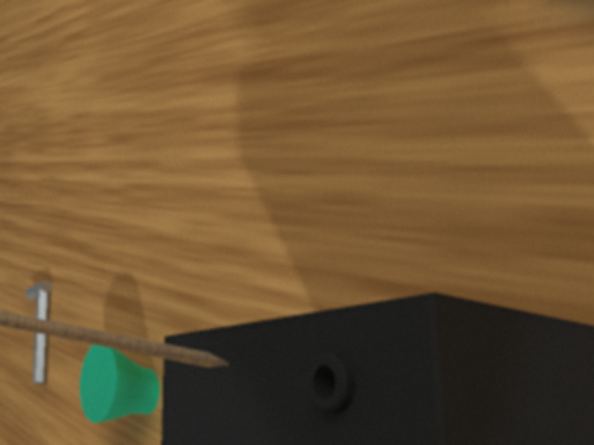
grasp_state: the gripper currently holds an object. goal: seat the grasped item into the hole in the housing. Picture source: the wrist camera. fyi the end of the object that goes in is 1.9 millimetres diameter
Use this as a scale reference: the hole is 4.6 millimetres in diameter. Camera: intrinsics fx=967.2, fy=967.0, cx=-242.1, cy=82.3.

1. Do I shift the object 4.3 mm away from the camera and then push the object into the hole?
Yes. It's already straight, so go ahead.
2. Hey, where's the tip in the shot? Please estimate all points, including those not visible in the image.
(227, 363)
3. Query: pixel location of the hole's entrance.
(324, 381)
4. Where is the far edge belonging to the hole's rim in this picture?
(313, 379)
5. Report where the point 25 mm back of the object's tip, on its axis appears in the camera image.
(49, 328)
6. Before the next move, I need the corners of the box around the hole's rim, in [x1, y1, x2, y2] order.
[313, 364, 335, 399]
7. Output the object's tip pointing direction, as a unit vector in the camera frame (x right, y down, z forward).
[0.98, 0.21, 0.07]
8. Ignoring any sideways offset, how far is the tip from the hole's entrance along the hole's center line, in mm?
16.9 mm
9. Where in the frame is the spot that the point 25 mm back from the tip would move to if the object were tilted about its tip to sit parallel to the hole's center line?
(49, 328)
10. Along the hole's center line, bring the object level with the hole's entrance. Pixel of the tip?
(345, 387)
